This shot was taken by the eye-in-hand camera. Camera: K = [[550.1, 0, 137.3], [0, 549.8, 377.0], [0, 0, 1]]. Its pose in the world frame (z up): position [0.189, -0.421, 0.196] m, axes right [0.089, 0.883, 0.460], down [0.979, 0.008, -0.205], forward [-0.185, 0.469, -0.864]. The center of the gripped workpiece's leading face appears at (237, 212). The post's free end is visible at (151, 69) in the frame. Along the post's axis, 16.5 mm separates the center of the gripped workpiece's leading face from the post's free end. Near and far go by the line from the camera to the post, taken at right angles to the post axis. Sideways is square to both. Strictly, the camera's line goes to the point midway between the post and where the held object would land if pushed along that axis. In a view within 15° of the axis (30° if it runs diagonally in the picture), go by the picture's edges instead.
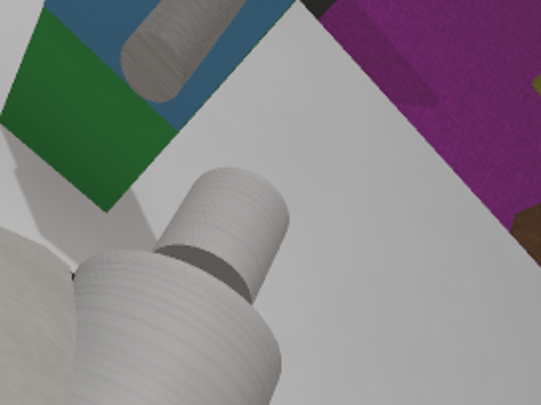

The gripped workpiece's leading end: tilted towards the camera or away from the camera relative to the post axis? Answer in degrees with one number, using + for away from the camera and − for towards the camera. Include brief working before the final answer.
Leading end at (237, 212)
30 mm back along its center line: (172, 332)
If it were straight, that would be at (168, 334)
The difference has a component of 3.5 px towards the camera
At about 3.36 px/mm, that's 3.5 / 3.36 = 1.0 mm
Its rear end leans asin(1.0 / 30) = 2° that way, so its leading end points away from the camera
Final answer: 2
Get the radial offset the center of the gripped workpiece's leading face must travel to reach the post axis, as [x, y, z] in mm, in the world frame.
[-16.4, -22.4, -4.5]
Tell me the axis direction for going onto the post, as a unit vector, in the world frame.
[-0.81, 0.59, 0.00]
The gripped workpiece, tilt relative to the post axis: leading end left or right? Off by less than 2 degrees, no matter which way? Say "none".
none
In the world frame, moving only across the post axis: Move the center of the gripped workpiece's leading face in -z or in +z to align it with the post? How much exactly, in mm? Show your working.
Move right ≈ -28.1 mm, along [0.58, 0.80, 0.13]
Move away from the camera ≈ 0.9 mm, along [0.08, 0.10, -0.99]
z: -28.1 × 0.13 + 0.9 × -0.99 = -4.5 mm
Final answer: 4.5 mm -z
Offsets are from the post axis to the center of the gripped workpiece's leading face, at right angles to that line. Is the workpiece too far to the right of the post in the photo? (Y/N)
Y
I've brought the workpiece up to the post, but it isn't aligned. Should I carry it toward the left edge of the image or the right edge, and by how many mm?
The left edge, 28.1 mm
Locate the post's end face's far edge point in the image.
(138, 94)
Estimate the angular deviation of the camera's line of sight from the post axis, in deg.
40
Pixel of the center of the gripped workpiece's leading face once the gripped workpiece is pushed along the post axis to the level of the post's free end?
(269, 156)
